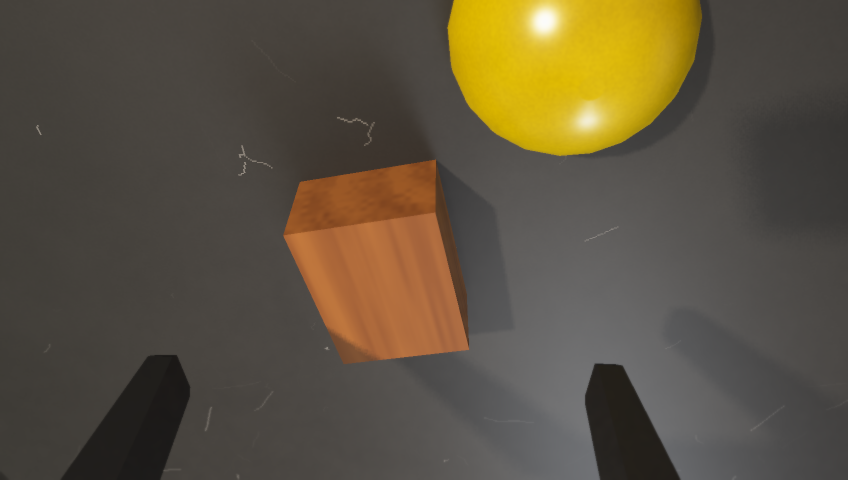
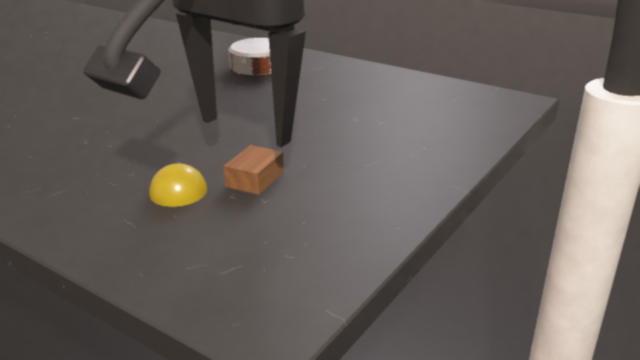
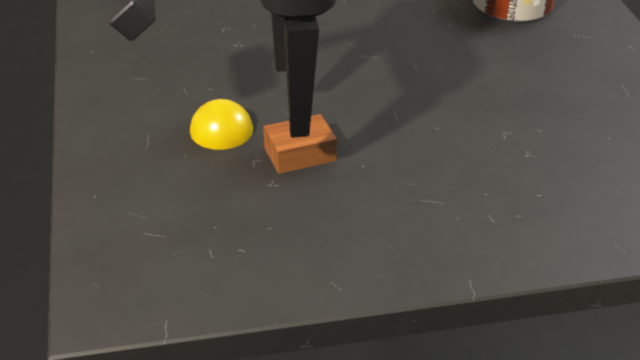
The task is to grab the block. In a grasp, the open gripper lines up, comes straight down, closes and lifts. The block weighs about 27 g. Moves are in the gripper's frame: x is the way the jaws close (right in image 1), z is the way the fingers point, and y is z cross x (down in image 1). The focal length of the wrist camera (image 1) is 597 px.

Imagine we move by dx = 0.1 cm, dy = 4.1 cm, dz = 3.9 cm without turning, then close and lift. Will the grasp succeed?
No.

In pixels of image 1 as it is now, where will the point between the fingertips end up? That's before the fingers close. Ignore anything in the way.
(401, 354)

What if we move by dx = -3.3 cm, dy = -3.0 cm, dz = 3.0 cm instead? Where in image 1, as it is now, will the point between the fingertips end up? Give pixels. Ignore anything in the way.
(247, 186)

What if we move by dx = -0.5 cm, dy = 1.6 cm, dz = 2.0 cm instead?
(376, 350)

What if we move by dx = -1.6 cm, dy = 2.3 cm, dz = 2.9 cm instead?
(341, 339)

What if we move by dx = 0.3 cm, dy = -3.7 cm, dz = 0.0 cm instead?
(391, 252)
